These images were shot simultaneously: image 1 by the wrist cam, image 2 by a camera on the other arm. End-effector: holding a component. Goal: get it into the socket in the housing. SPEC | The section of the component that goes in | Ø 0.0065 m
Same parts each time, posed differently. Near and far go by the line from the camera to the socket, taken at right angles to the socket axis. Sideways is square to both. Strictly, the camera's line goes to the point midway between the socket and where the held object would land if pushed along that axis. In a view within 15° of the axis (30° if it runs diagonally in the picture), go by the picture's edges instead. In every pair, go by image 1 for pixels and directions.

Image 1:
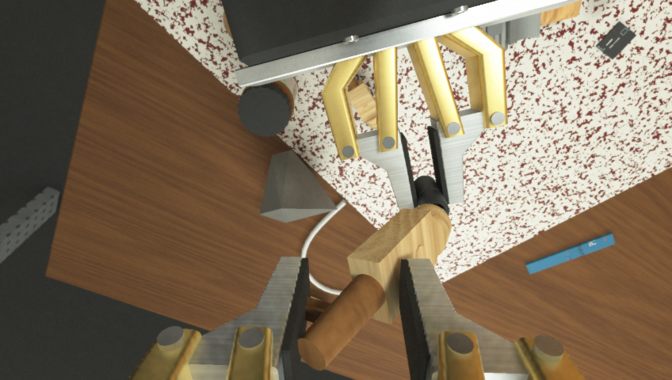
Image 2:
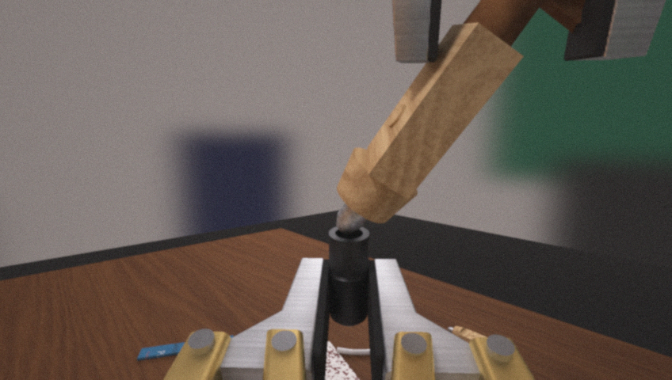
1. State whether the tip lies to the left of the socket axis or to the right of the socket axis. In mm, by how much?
right, 1.4 mm
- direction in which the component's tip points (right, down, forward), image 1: [0.59, -0.36, 0.73]
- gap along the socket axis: 1.2 mm

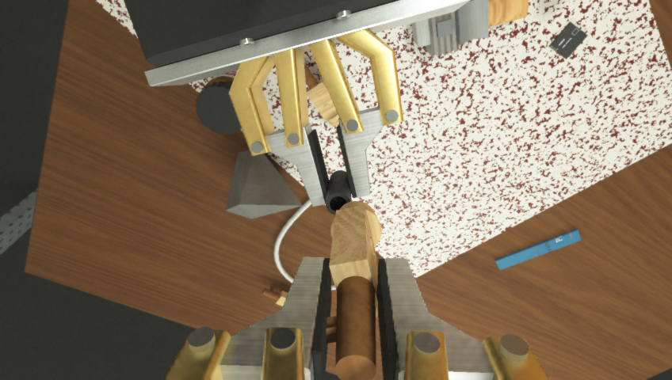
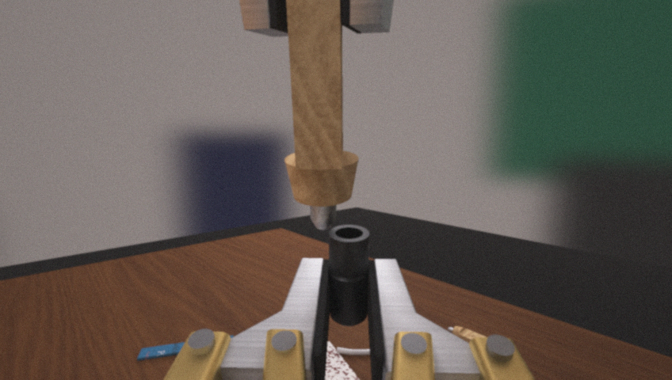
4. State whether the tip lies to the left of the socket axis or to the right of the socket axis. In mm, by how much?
right, 7.0 mm
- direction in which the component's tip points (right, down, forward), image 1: [0.06, -0.38, 0.92]
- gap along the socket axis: 0.2 mm
